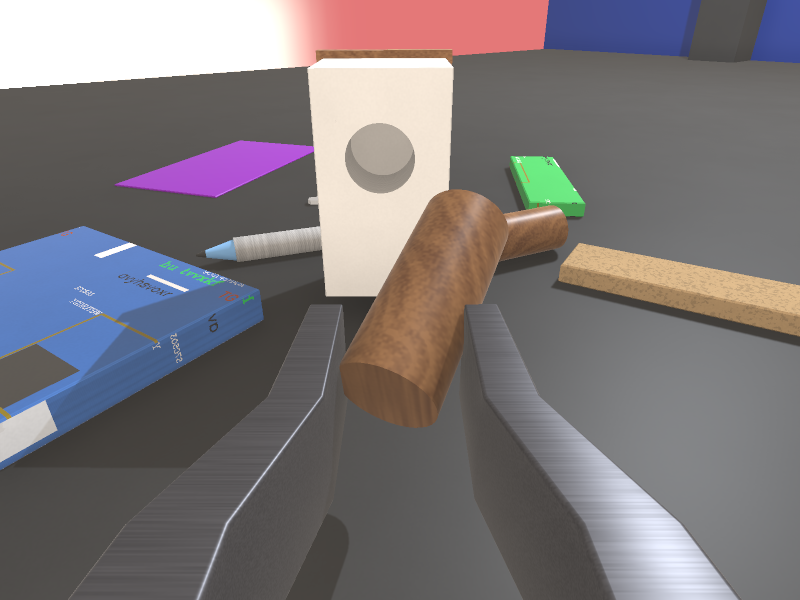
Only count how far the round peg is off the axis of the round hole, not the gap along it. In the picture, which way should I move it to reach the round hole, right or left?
left
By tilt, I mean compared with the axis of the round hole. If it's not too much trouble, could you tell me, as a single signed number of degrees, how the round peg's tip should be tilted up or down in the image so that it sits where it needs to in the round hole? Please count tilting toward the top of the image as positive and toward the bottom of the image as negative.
-22°
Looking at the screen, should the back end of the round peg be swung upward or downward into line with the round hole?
upward
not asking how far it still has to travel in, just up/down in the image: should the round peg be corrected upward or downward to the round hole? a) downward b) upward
b
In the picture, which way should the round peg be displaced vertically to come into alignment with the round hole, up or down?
Up
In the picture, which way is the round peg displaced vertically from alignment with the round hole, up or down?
Down
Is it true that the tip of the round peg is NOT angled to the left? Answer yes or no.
yes
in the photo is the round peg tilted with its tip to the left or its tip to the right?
right
